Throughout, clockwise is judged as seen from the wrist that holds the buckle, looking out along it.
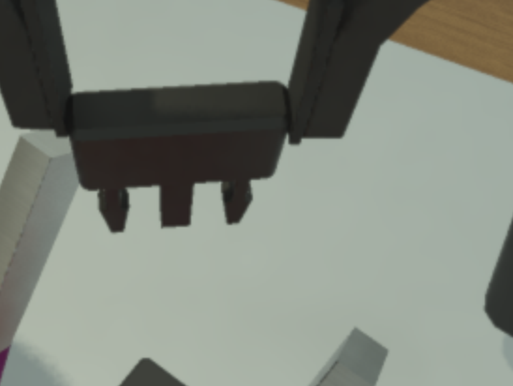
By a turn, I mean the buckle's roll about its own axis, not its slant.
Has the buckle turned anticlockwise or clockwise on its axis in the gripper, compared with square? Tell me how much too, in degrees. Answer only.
anticlockwise, 7°
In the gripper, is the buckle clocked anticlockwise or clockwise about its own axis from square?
anticlockwise
